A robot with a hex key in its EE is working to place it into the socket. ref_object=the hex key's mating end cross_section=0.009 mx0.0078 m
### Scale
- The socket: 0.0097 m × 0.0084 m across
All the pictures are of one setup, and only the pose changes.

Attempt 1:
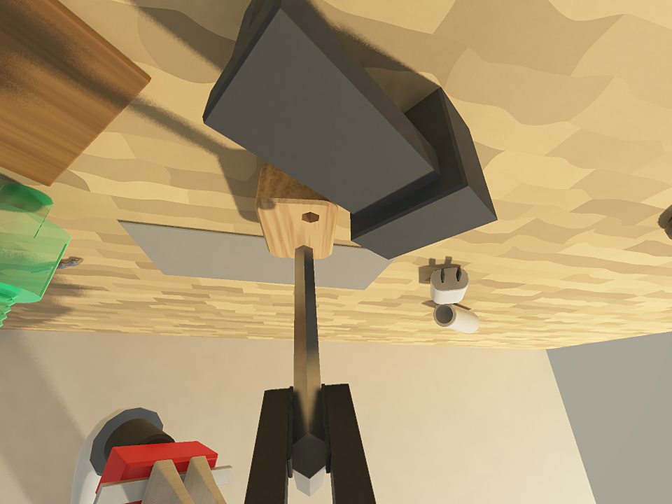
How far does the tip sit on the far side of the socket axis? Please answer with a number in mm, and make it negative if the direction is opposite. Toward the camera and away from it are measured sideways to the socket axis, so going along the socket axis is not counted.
-1.7
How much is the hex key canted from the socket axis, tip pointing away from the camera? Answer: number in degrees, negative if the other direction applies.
+21
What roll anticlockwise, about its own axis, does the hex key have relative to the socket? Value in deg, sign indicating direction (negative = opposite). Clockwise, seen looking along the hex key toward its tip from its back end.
0
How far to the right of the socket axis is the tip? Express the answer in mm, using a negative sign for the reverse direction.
-2.1
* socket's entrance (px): (310, 217)
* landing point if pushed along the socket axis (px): (306, 215)
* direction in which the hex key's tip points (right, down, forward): [-0.10, -0.68, 0.73]
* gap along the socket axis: 19.4 mm

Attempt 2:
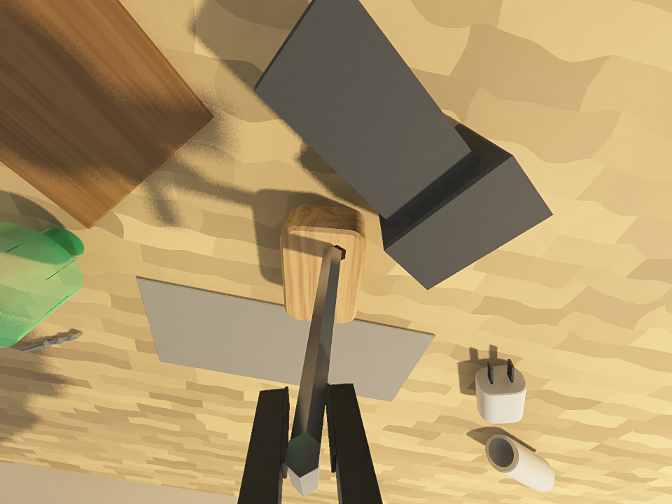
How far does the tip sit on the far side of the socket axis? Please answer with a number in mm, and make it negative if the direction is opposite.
-0.5
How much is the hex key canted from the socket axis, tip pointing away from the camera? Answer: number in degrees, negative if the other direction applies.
-7
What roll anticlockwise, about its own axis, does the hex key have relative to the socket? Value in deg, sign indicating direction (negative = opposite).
0
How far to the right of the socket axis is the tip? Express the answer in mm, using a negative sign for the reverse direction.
-1.6
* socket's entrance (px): (336, 253)
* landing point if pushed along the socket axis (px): (332, 252)
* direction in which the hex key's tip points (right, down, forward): [0.09, -0.67, 0.74]
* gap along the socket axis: 0.6 mm

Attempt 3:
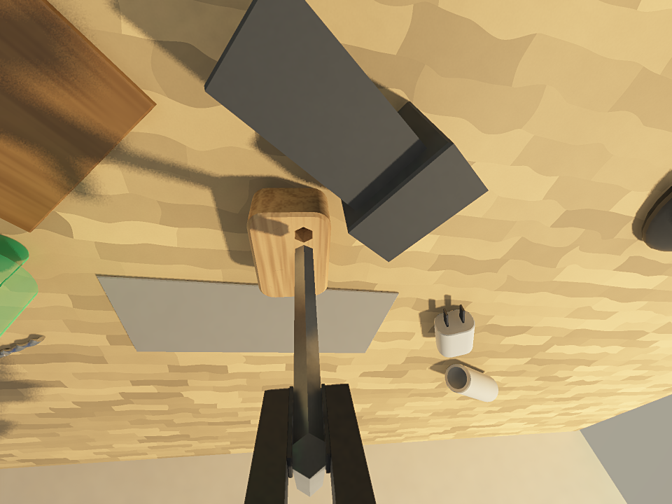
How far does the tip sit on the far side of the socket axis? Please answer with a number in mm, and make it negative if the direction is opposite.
0.0
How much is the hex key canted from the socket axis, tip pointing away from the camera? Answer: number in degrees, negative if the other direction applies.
0
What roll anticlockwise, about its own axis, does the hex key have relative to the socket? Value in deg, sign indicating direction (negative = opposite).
0
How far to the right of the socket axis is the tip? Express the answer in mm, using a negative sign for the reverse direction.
0.0
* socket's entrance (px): (303, 234)
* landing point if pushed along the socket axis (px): (303, 234)
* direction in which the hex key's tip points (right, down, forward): [-0.10, -0.68, 0.73]
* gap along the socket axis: 11.7 mm

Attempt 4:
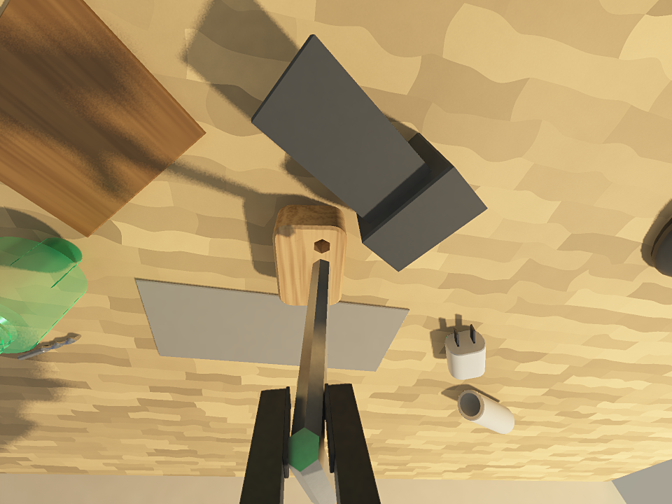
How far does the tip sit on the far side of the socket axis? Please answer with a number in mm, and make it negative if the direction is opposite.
-3.3
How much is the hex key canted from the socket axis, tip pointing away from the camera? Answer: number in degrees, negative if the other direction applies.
+3
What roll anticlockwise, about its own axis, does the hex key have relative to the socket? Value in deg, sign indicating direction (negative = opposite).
+12
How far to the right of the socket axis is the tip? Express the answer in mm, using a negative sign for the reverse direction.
0.0
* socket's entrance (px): (321, 246)
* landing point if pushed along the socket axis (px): (322, 241)
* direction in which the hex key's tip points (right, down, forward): [0.01, -0.57, 0.82]
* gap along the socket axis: 19.6 mm

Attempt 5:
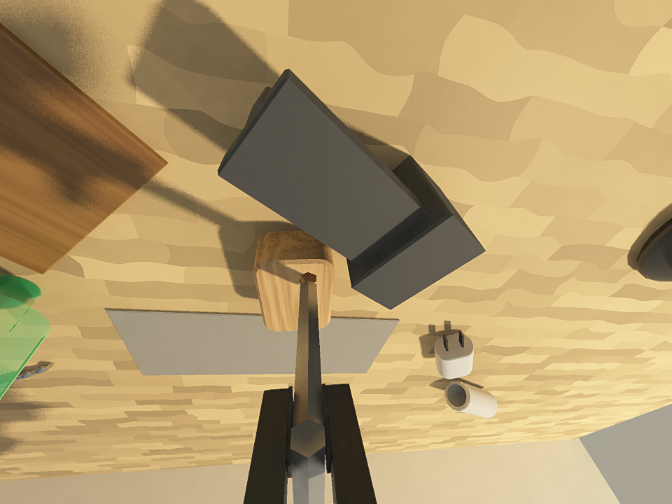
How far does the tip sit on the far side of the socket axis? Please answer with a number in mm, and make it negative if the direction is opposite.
+1.9
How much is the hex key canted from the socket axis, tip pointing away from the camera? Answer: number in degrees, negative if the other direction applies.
+20
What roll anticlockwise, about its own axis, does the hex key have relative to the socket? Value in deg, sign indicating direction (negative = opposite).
0
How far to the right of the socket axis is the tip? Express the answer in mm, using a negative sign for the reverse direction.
+0.1
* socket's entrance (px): (307, 278)
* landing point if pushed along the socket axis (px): (308, 281)
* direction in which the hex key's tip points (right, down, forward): [-0.09, -0.39, 0.92]
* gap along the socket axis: 4.0 mm

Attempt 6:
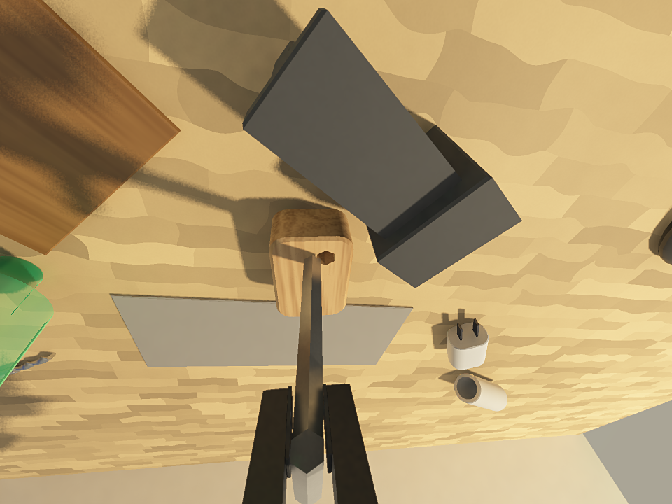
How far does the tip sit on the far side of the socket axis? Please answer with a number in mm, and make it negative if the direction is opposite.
-0.2
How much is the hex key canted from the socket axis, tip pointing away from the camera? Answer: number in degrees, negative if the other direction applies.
+6
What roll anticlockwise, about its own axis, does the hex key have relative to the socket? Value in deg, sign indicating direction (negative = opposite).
0
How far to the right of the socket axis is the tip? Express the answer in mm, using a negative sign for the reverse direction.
-6.3
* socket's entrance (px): (325, 258)
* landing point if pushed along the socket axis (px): (312, 259)
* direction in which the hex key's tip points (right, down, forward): [-0.05, -0.60, 0.80]
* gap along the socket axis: 2.2 mm
